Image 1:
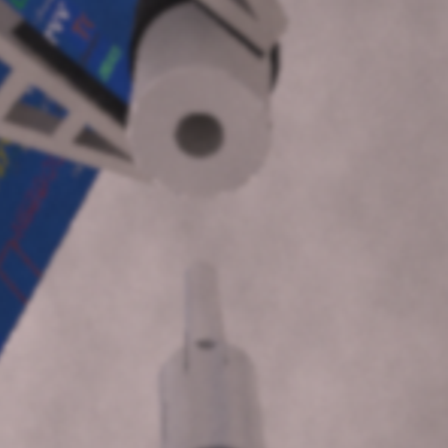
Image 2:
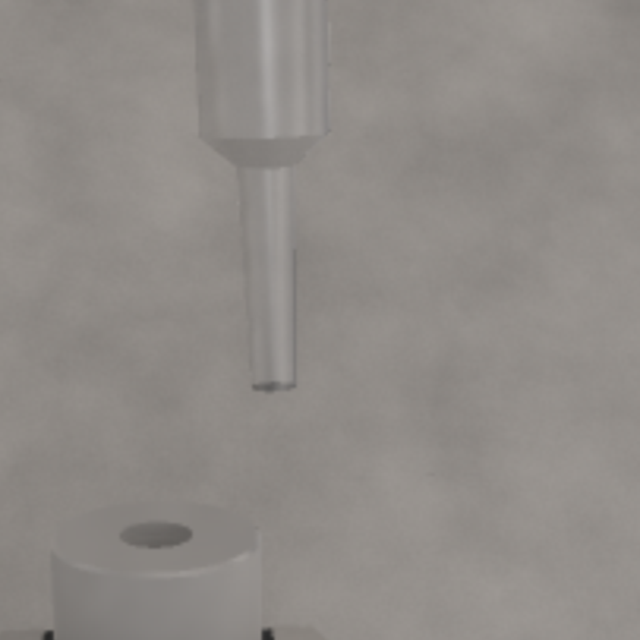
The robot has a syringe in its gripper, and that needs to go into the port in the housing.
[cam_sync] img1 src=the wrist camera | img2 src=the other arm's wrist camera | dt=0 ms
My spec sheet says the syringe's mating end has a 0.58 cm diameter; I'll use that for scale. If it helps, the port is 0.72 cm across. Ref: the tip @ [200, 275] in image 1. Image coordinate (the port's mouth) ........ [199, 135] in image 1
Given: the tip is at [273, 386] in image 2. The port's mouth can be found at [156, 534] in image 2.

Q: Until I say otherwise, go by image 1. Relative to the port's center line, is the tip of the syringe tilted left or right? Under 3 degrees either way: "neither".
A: left

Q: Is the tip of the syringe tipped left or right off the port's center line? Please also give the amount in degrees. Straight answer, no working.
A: 3.7 degrees left

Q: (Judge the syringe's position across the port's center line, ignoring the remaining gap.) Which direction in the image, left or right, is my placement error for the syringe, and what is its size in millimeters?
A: Right, 1.2 mm

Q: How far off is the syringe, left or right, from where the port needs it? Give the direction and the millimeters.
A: 1.2 mm right

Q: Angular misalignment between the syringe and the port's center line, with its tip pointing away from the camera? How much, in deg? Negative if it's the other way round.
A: 0.0

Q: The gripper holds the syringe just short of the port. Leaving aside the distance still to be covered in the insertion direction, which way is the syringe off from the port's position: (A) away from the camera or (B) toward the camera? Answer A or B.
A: A
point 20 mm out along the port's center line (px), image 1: [195, 206]
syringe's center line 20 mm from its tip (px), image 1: [206, 358]
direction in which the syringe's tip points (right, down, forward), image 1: [-0.06, -0.63, 0.77]
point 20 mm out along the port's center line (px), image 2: [151, 333]
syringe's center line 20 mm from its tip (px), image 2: [266, 186]
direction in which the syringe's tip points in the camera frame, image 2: [0.05, 0.96, 0.27]
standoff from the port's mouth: 12.0 mm
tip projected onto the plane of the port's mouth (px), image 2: [272, 499]
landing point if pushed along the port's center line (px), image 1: [202, 231]
